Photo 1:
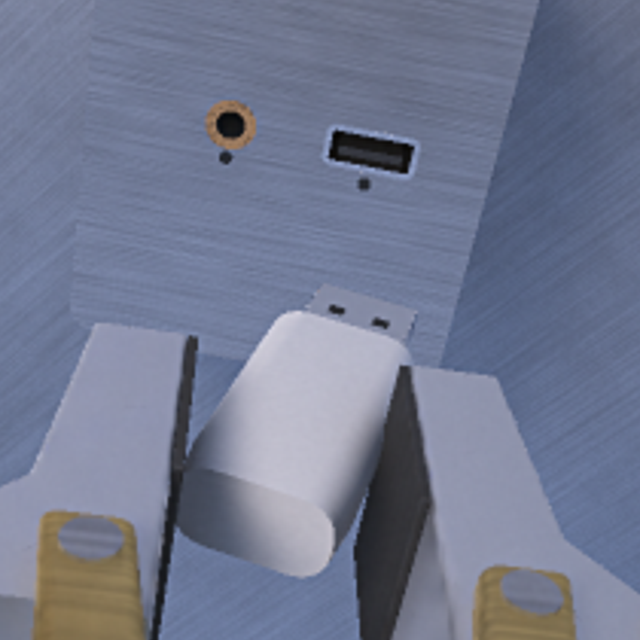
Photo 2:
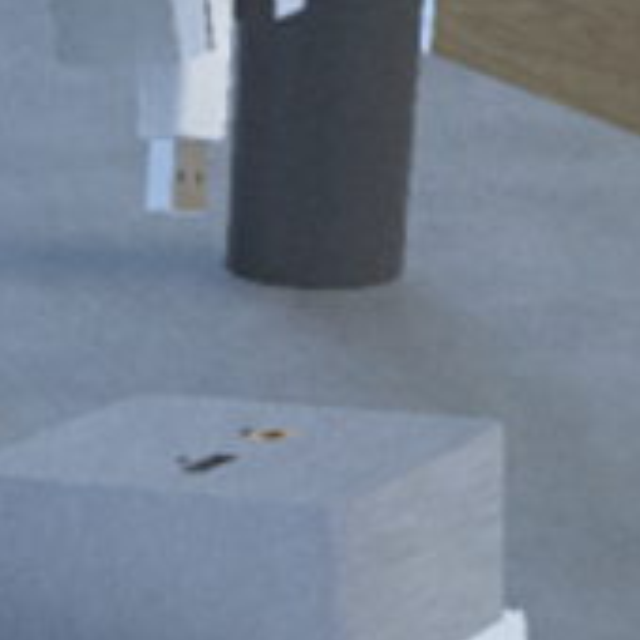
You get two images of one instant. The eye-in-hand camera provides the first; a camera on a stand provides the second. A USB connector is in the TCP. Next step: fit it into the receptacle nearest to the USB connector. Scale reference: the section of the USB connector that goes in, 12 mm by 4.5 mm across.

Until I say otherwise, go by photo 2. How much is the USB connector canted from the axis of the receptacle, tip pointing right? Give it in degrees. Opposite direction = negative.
-5.7
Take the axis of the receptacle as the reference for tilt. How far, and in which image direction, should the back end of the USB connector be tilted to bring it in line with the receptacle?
5.7° to the left
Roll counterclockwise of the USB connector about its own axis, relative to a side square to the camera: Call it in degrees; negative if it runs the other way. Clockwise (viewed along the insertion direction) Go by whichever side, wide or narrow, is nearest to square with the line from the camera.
-31.2
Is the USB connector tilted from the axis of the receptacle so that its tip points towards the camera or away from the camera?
towards
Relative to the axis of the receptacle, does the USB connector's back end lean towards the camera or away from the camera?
away
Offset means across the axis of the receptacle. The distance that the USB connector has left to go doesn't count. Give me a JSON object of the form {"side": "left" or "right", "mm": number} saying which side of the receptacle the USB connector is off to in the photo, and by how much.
{"side": "left", "mm": 3.6}
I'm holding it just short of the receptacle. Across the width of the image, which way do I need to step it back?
To the right.
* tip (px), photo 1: [366, 311]
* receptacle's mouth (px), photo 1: [370, 152]
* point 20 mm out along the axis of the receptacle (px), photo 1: [364, 206]
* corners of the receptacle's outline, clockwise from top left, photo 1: [333, 129], [414, 145], [407, 174], [327, 159]
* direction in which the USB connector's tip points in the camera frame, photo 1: [0.30, -0.46, 0.84]
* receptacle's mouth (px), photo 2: [208, 463]
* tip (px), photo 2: [176, 211]
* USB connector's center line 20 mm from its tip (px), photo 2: [183, 89]
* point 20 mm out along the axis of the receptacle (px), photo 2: [204, 348]
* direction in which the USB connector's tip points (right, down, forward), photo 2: [-0.03, 0.99, 0.15]
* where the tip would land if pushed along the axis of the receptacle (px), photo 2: [187, 465]
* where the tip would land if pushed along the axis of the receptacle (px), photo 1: [379, 173]
